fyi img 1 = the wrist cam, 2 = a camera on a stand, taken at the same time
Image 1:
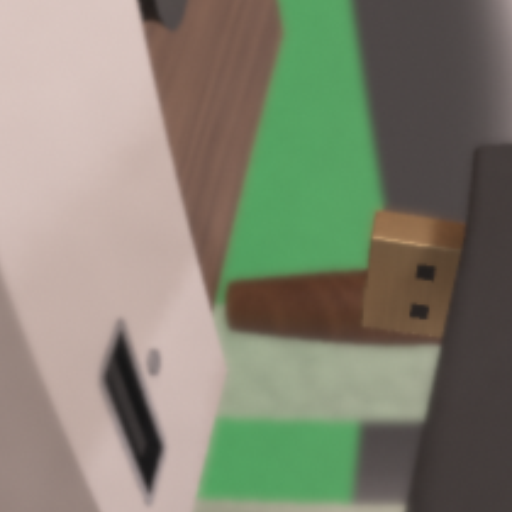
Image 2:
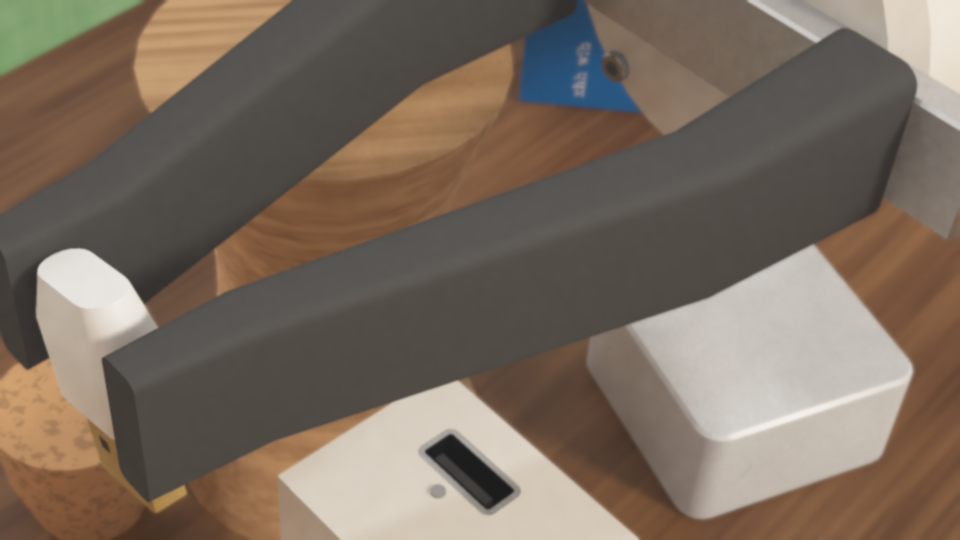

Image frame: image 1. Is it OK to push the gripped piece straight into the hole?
No. Swing the gripped piece's back end 9 deg up in the image and 9 deg towards the camera, pivoting on its leading end. Shift the gripped piece 12.4 mm down in the image and 38.3 mm towards the camera. Then guide it straight in.
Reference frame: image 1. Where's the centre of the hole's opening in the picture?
(134, 415)
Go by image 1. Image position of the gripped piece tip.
(366, 268)
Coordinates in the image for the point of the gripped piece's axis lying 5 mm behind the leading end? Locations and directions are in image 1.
(417, 275)
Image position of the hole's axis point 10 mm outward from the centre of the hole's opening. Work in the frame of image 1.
(272, 420)
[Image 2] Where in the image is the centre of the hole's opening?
(469, 471)
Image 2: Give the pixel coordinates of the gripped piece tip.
(144, 480)
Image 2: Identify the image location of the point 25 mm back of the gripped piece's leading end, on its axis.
(93, 312)
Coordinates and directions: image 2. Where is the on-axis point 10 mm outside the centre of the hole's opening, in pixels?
(473, 421)
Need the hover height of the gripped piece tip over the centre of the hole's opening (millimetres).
10.3 mm
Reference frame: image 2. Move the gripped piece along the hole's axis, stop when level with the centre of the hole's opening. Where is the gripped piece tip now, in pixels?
(151, 532)
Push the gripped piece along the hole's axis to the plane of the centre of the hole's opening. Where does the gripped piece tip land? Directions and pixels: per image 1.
(265, 267)
